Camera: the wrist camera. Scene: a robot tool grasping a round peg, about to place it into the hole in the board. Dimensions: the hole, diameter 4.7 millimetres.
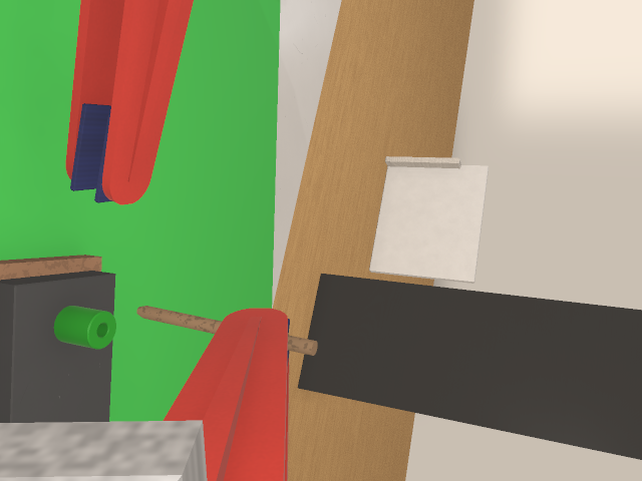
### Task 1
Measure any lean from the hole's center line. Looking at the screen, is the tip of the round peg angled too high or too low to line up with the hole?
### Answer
Too high

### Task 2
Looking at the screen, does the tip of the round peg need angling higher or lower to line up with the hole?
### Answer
Lower

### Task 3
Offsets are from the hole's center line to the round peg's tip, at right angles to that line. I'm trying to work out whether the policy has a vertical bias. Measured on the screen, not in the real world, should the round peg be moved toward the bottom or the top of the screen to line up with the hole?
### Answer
Bottom

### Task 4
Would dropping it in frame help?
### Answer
Yes

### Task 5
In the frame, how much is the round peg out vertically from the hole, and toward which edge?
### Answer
8 mm, toward the top edge

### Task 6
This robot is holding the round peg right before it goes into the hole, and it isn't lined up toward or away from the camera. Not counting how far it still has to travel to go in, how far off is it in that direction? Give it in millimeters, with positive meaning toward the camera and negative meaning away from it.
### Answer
-2 mm
